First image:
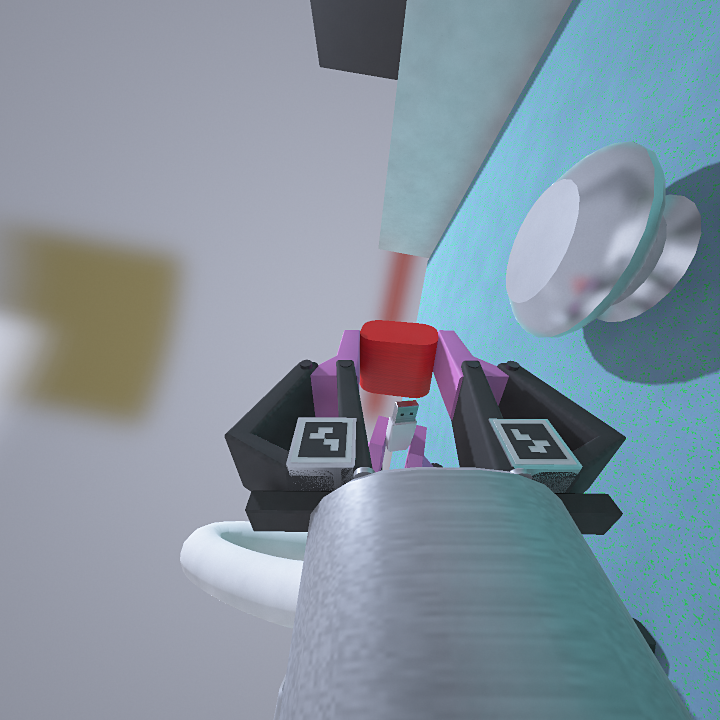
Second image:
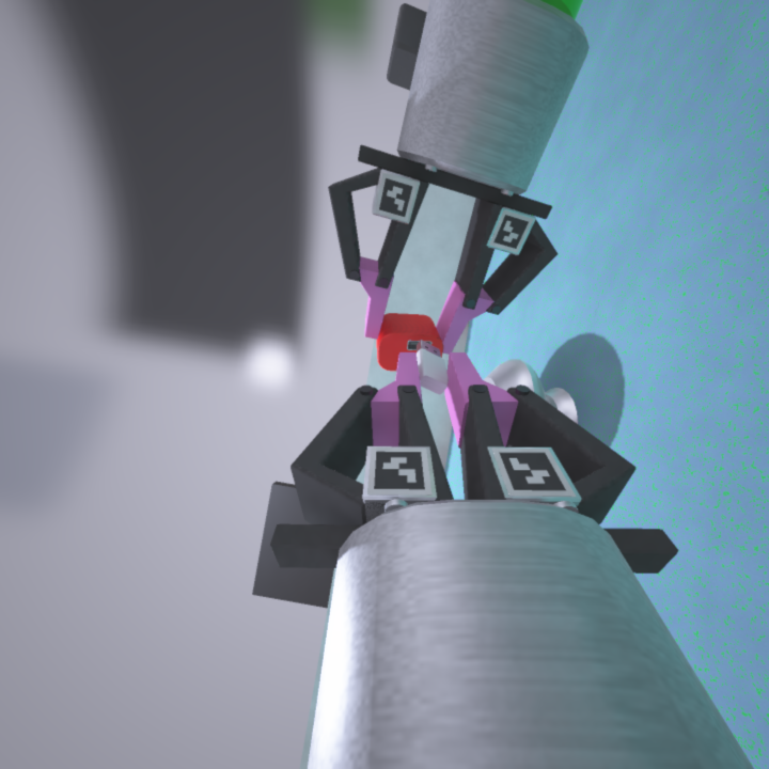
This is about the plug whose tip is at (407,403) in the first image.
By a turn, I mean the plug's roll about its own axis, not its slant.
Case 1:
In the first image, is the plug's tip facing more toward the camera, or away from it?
Toward

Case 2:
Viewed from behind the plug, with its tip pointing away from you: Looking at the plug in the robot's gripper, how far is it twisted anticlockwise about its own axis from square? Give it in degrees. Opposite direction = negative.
-29

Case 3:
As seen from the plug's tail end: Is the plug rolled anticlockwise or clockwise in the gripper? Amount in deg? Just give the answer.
Clockwise, 29 deg

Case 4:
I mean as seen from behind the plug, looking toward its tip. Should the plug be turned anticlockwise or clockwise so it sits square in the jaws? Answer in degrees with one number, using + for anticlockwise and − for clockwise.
29

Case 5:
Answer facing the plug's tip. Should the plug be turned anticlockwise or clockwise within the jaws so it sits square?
Clockwise
